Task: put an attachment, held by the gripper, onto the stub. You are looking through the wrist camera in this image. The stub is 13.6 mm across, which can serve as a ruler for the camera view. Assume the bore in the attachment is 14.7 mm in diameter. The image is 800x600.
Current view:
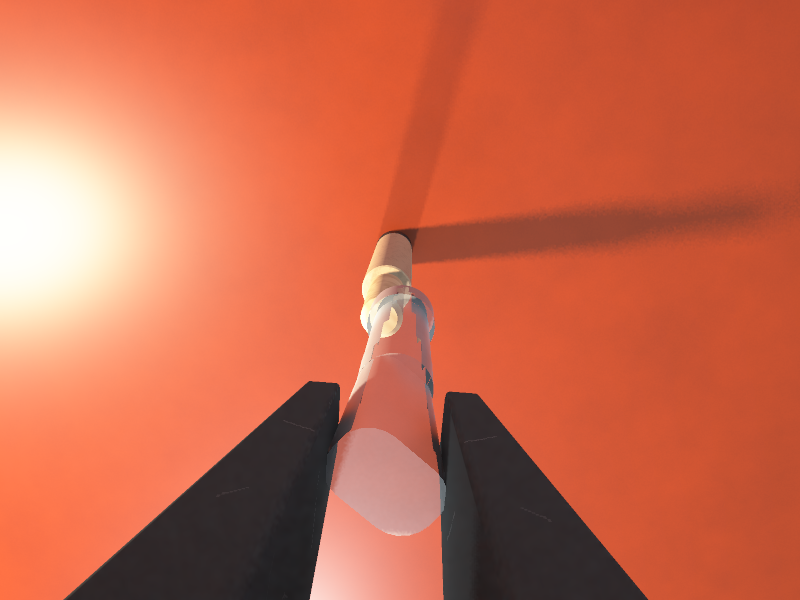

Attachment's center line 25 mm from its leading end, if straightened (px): (400, 343)
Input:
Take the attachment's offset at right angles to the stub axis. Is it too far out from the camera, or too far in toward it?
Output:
Too far in toward the camera, 6 mm.
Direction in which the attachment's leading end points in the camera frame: [0.03, -0.27, 0.96]
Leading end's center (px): (401, 316)
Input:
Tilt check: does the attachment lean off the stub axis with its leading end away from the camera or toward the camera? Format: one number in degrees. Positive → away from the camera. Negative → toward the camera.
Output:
-2
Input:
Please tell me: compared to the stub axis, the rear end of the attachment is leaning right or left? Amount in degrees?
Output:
0°
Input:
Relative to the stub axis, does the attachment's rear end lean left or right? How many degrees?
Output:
0°
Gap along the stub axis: 15 mm
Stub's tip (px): (381, 318)
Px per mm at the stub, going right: 3.1
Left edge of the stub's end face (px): (365, 316)
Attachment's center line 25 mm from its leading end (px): (398, 345)
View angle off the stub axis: 16°
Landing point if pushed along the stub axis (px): (402, 303)
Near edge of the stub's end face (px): (383, 303)
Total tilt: 2°
